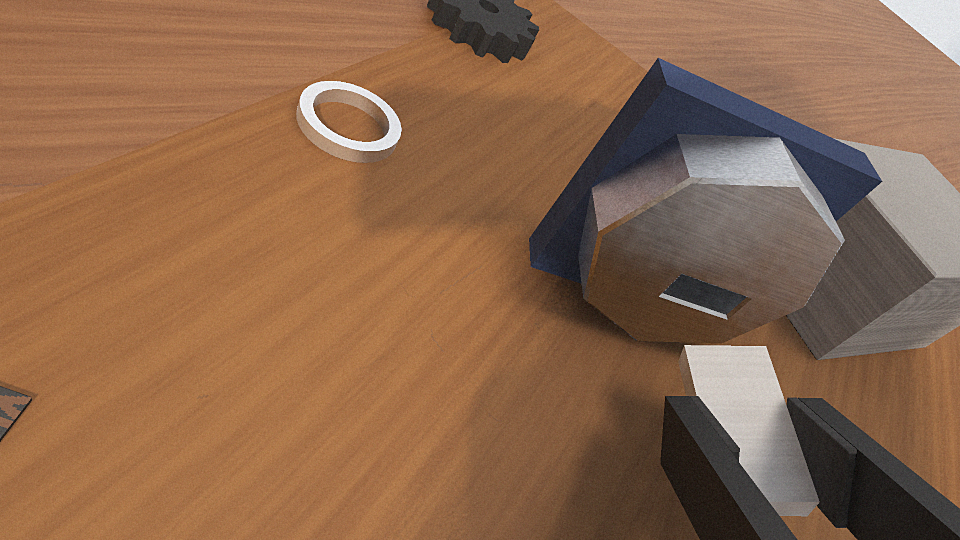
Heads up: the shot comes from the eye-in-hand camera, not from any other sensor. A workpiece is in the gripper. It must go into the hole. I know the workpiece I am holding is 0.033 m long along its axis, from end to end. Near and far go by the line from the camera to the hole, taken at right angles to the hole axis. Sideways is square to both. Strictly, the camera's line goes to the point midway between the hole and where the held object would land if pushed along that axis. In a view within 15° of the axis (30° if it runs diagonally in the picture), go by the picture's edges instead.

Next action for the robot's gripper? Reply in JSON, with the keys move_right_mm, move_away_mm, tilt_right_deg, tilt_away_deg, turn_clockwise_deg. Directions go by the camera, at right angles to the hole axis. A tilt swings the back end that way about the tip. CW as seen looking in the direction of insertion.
{"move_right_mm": 0.0, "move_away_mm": 0.0, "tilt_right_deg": 0, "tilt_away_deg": 0, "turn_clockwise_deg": 24}
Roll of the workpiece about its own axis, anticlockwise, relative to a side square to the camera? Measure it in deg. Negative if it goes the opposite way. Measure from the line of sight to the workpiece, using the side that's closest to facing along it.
-24
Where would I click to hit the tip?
(721, 354)
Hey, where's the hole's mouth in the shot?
(705, 297)
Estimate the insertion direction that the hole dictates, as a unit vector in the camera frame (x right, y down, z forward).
[0.01, -0.73, 0.68]
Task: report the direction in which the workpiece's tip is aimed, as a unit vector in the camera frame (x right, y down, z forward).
[0.01, -0.73, 0.68]
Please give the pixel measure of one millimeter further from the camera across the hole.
2.8
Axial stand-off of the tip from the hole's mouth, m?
0.015 m
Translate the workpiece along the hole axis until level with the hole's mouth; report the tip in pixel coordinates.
(705, 297)
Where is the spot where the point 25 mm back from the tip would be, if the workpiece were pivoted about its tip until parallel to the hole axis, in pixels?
(753, 466)
